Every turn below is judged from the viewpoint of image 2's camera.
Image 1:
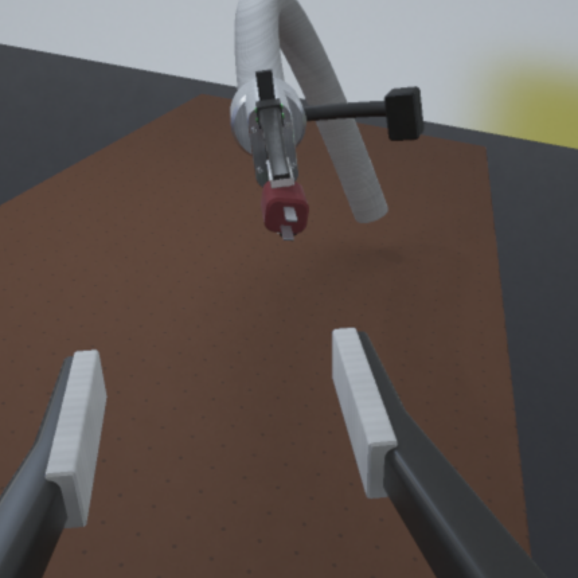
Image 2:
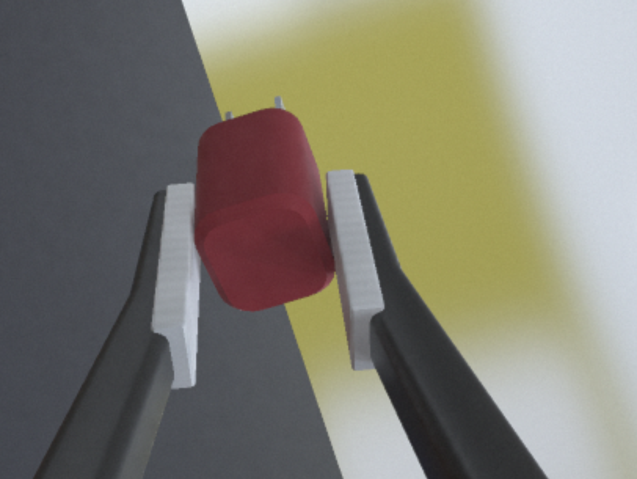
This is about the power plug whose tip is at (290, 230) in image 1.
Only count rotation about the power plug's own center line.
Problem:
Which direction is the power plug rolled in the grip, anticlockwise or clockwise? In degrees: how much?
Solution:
anticlockwise, 15°
